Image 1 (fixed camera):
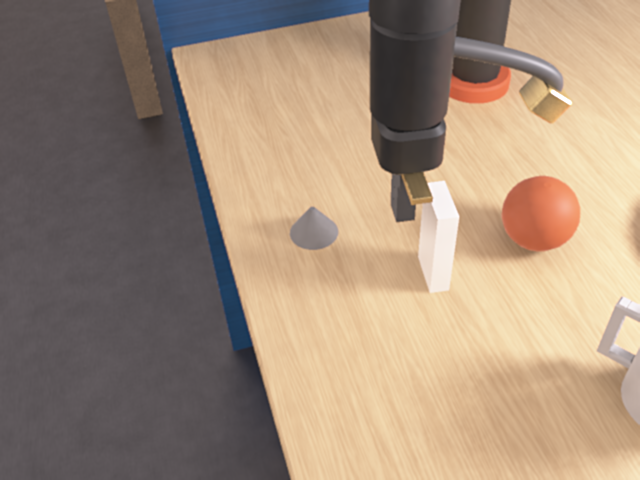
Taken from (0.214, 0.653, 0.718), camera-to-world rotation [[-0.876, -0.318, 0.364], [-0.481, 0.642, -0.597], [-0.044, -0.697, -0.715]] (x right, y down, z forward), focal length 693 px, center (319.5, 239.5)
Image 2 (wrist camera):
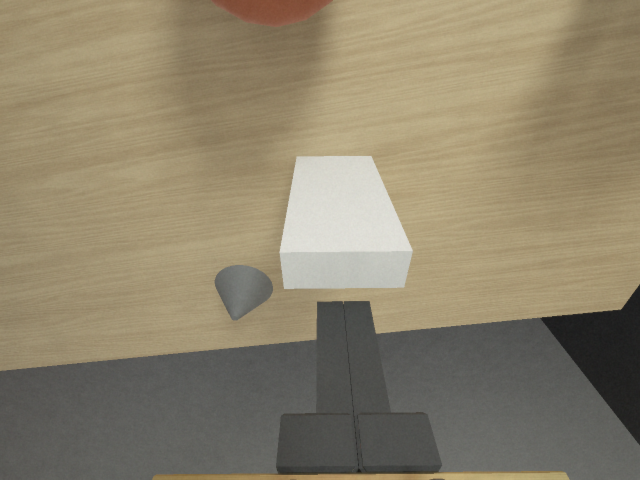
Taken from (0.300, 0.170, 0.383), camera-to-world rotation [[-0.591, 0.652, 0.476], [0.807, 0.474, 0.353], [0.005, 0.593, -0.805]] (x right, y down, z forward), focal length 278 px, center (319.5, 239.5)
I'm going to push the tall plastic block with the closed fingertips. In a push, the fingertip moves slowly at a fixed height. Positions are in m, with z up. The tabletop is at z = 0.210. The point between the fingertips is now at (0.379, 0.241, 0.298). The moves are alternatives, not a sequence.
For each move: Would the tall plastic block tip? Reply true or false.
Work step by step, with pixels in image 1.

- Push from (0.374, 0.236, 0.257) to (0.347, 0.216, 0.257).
Center of mass: (437, 238)
Path: (407, 242) to (443, 238)
The push is 0.047 m up, and the edge of the base is 0.009 m past the center of mass.
Tipping takes table friction over about 0.2, and most tables have more.
Answer: true

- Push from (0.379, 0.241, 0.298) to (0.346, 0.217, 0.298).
Center of mass: (437, 238)
Path: (402, 212) to (447, 207)
The push is 0.088 m up, and the edge of the base is 0.009 m past the center of mass.
Tipping takes table friction over about 0.1, and most tables have more.
Answer: true
